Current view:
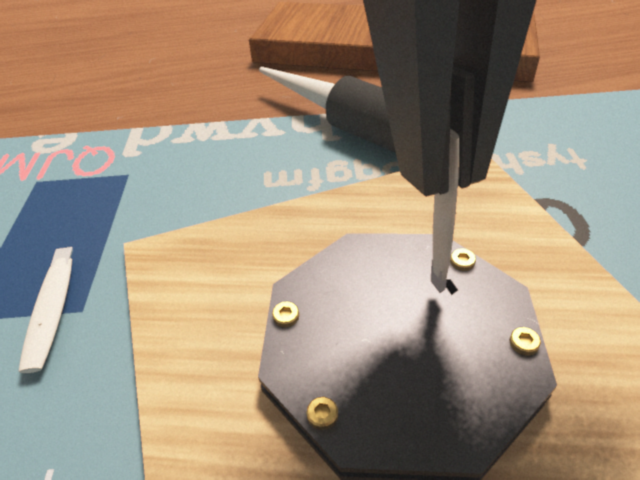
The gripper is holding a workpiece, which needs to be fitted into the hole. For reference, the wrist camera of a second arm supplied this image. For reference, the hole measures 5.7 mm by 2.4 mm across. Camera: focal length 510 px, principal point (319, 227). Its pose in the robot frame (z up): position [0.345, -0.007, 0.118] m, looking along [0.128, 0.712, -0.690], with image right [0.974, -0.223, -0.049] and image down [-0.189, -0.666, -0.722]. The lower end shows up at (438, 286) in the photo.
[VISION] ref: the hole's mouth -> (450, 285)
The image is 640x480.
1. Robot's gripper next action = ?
Tilt the workpiece's back end 4° right and 6° closer to the camera, pivoting on its lower end. Shift the workpiece 2.9 mm right and 4.6 mm farther from the camera. Then push it straight in.
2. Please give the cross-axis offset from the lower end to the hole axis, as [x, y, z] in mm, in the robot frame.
[4.9, 2.5, 0.0]
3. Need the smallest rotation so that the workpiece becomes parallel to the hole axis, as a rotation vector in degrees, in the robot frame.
[7, 1, 0]
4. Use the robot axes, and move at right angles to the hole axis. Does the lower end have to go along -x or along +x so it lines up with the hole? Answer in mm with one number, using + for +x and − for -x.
4.9
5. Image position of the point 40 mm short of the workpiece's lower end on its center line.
(449, 150)
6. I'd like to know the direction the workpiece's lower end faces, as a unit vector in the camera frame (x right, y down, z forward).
[0.08, 0.79, 0.60]
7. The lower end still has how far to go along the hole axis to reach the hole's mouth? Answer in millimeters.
4.1 mm
